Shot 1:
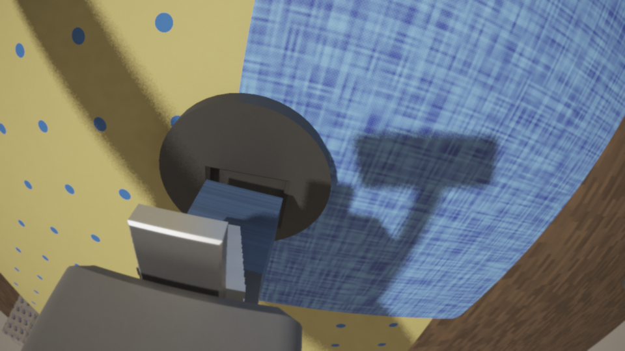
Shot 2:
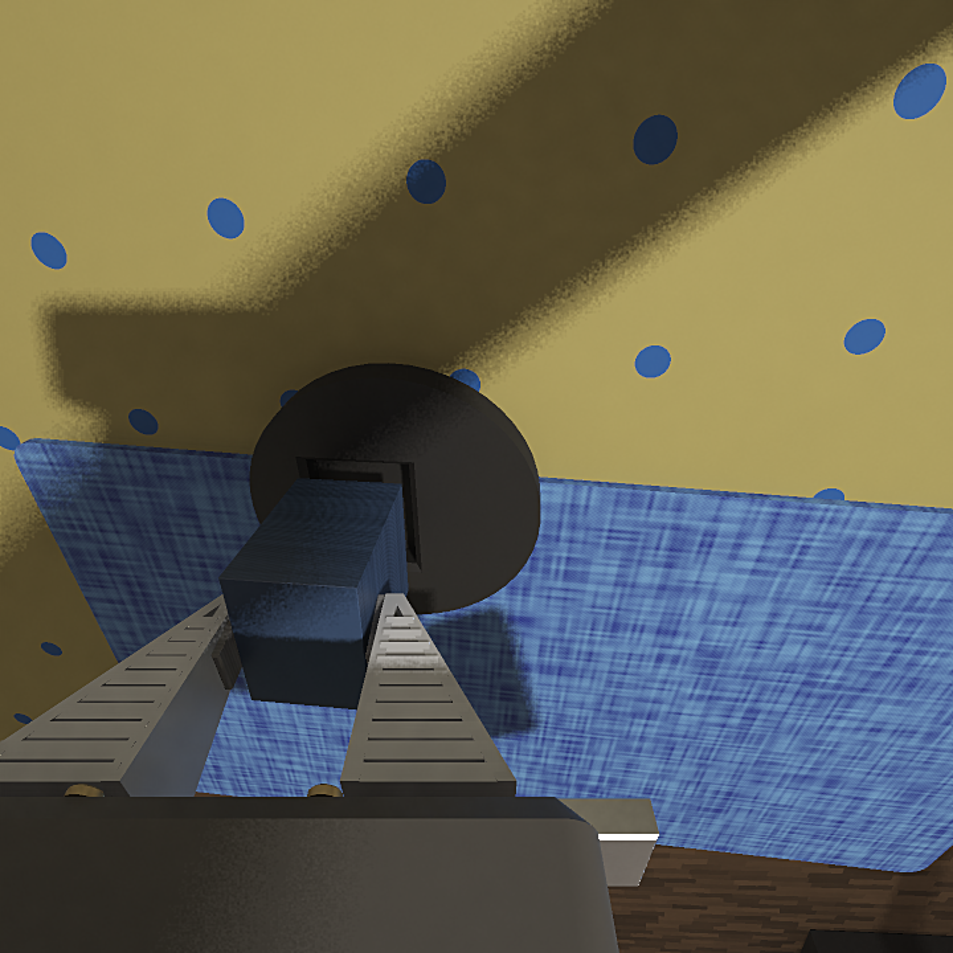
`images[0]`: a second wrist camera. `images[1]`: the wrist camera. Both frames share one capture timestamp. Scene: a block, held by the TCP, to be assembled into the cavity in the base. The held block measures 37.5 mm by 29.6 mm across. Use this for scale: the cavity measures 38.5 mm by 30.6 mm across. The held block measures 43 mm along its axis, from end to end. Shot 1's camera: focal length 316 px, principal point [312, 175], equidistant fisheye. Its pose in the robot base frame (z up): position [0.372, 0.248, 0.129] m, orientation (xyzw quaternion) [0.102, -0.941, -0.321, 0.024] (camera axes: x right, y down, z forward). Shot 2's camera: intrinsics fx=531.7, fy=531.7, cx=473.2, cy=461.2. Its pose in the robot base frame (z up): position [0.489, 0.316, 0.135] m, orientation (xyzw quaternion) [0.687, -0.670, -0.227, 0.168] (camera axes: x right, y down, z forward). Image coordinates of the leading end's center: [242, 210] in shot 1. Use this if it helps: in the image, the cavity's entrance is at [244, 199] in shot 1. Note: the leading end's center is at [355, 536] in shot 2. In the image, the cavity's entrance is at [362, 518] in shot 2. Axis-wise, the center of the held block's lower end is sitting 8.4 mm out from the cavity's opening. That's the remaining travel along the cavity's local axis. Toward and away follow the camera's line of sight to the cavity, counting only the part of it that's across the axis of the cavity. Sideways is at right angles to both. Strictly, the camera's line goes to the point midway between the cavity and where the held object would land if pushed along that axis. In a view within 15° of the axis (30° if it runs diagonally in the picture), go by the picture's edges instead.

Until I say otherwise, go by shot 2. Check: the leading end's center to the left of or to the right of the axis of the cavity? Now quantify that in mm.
0 mm
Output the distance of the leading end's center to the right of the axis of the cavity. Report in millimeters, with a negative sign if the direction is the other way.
0
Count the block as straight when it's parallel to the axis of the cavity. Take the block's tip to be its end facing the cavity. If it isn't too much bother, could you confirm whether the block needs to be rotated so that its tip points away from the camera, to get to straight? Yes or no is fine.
No
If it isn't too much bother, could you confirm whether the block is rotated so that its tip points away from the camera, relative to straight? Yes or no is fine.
Yes
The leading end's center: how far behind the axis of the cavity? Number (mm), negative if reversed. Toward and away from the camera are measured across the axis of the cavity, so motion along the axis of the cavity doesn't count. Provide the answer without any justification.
0
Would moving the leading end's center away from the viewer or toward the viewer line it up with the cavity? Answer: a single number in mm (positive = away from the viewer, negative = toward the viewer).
0
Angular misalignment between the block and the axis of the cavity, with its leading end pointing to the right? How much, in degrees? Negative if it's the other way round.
2
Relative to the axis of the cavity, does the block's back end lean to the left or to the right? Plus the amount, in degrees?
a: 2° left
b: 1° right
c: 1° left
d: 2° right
a
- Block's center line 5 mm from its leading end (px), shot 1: [239, 217]
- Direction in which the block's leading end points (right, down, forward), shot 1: [0.11, -0.60, 0.80]
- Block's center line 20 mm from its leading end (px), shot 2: [333, 580]
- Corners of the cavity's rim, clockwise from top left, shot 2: [303, 462], [407, 467], [415, 567], [323, 561]
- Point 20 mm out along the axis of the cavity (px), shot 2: [343, 563]
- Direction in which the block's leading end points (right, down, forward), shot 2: [0.09, -0.46, 0.88]
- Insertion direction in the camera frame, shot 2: [0.09, -0.53, 0.84]
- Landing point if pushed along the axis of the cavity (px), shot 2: [363, 518]
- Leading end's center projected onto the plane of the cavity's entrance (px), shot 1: [245, 199]
